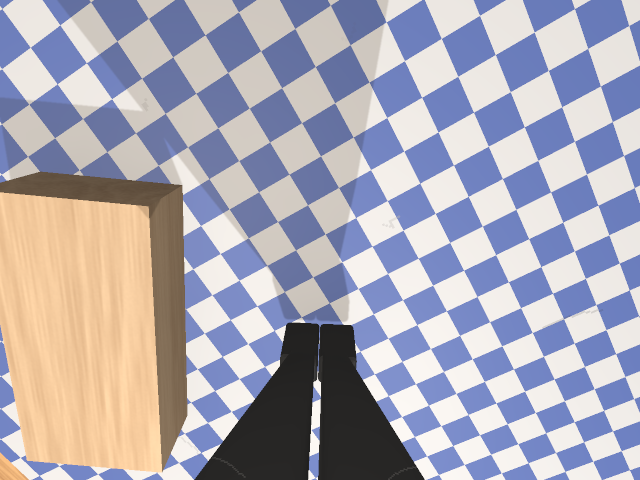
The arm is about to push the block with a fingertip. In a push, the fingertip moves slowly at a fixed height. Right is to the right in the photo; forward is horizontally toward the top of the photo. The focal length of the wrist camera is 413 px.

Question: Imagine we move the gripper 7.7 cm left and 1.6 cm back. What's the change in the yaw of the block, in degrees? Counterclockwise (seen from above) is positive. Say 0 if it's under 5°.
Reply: -48

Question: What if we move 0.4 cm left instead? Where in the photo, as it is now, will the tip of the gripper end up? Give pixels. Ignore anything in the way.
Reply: [306, 334]
